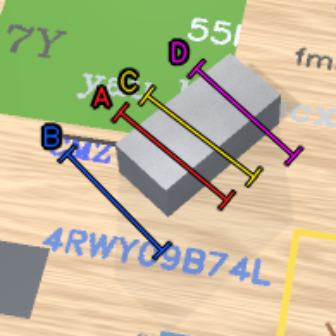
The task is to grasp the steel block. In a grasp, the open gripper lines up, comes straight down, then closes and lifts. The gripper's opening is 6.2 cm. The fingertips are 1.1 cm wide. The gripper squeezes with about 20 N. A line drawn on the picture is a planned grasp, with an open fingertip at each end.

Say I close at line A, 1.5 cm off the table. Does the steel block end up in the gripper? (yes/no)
yes
